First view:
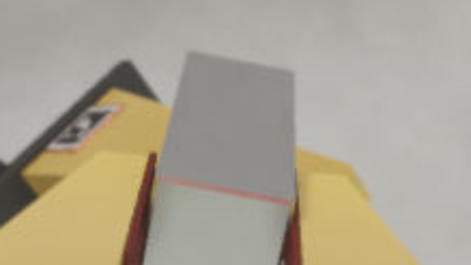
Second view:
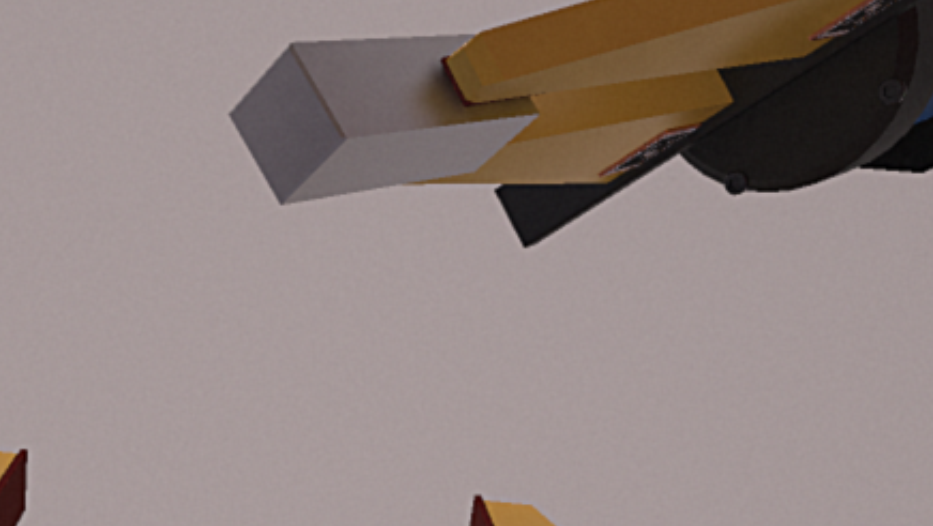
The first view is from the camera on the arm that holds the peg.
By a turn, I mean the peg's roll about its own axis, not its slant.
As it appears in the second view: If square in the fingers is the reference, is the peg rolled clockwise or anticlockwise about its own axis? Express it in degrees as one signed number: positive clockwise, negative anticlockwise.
-5
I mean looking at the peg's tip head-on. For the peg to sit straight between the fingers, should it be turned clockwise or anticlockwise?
clockwise
